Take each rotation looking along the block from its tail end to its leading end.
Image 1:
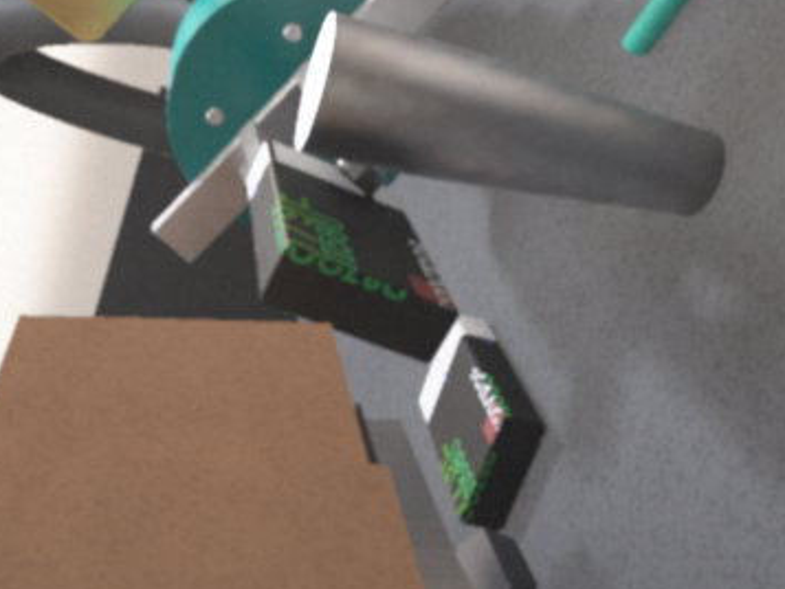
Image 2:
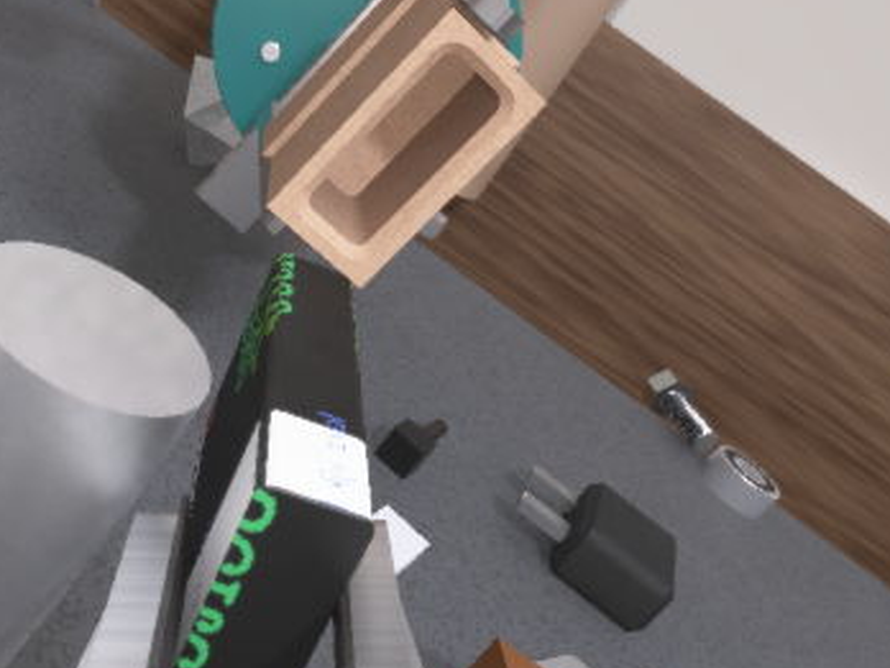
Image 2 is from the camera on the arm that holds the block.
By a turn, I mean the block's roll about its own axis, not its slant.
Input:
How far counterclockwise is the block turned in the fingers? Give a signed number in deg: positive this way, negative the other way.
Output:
-20
